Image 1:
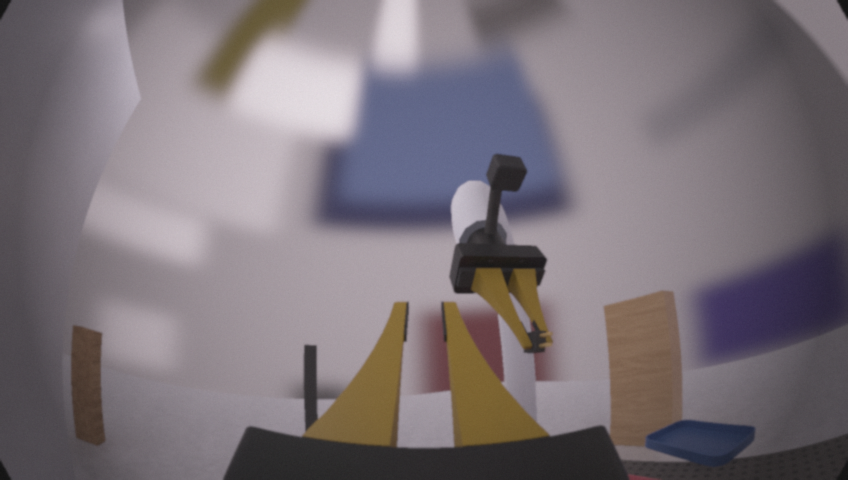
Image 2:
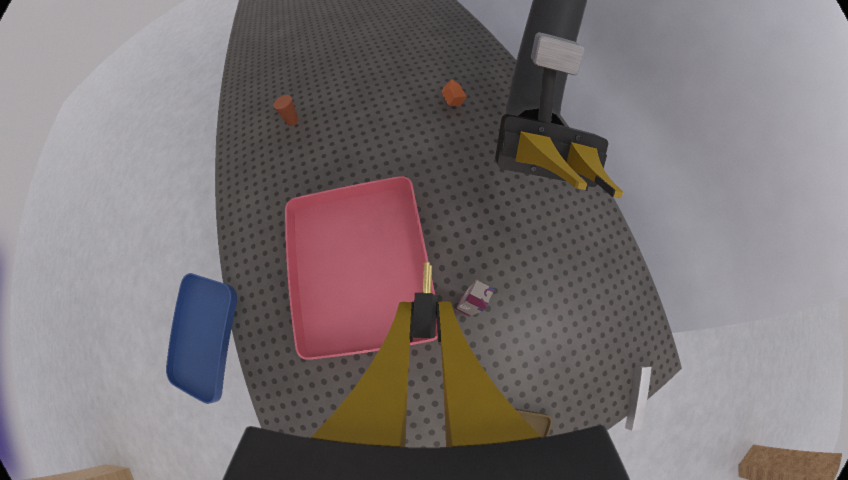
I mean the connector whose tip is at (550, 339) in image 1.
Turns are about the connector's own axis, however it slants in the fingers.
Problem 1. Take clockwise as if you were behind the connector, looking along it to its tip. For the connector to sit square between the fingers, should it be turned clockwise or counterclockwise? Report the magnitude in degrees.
clockwise, 10°

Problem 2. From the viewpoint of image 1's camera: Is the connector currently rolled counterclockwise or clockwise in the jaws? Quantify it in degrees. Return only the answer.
clockwise, 10°

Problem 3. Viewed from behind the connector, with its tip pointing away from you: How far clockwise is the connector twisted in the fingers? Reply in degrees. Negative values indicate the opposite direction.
-10
